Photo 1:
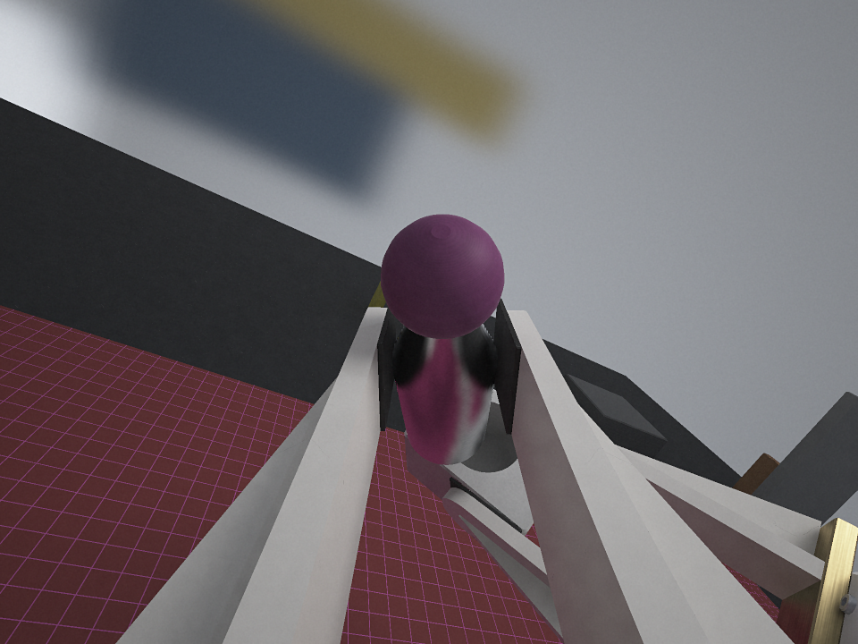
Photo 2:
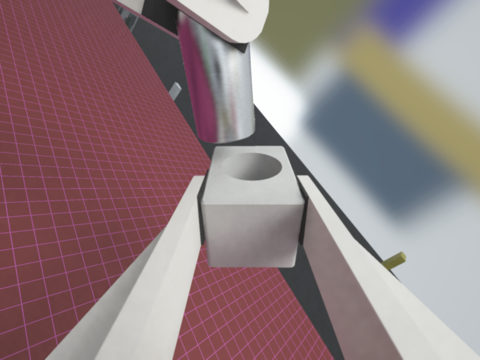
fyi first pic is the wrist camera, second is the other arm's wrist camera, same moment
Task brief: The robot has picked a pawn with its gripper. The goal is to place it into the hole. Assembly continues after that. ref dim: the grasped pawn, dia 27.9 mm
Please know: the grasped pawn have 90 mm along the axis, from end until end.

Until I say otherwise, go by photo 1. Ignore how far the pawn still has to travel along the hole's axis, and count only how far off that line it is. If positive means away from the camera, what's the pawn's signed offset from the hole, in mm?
-5.8 mm
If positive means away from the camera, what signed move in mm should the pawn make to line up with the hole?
+5.8 mm
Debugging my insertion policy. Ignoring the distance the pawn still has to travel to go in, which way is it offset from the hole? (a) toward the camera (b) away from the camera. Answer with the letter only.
a
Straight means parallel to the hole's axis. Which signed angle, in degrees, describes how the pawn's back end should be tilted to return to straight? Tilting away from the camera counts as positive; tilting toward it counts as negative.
+4.7°
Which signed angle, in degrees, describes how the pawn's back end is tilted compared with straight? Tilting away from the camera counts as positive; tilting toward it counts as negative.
-4.7°
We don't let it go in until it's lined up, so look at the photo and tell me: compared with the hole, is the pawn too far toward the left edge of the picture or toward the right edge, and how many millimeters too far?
Toward the left edge, 14.3 mm
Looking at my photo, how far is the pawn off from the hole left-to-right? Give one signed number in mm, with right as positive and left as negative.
-14.3 mm
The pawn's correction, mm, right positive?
14.3 mm
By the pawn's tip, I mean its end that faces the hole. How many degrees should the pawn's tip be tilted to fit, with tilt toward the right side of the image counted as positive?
-2.0°
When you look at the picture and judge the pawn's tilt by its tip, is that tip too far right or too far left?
The tip is too far right.
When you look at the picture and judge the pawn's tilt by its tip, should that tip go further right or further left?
The tip should go further left.
